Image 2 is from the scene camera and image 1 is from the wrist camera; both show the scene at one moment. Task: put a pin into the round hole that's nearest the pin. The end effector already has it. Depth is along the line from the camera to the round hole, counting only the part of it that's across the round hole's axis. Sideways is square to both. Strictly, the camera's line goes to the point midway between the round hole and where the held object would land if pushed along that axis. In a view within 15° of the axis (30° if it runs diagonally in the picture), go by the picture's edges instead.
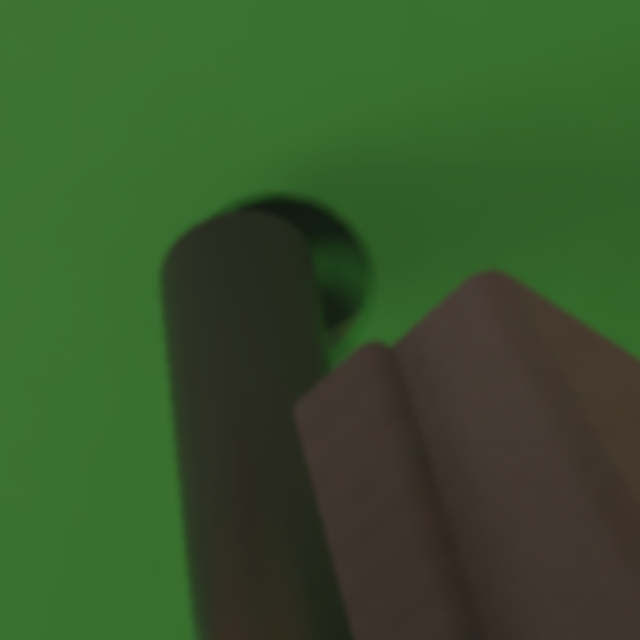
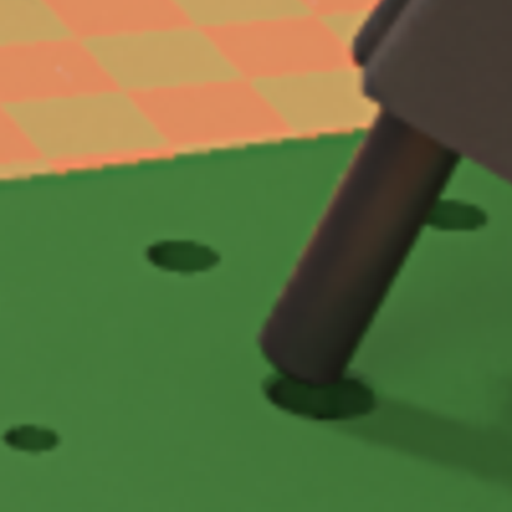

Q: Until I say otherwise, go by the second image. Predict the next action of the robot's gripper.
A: Tilt the pin's back end 21° to the left, pivoting on its tip. Move the pin 2.9 mm to the right. Then guide it straight in.
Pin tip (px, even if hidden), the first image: (234, 267)
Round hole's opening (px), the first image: (276, 285)
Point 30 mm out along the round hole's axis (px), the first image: (164, 475)
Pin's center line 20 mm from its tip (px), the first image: (261, 463)
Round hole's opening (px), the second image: (322, 391)
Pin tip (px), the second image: (295, 364)
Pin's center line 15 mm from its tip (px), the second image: (363, 239)
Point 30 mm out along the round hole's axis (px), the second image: (347, 111)
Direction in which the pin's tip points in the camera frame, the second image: [-0.43, 0.79, 0.43]
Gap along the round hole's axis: 2.6 mm
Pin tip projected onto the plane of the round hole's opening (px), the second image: (293, 388)
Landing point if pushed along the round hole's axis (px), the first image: (243, 253)
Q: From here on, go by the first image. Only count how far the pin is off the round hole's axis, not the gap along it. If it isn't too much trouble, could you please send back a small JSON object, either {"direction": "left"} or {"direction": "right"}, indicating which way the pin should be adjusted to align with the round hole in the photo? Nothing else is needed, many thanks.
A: {"direction": "right"}
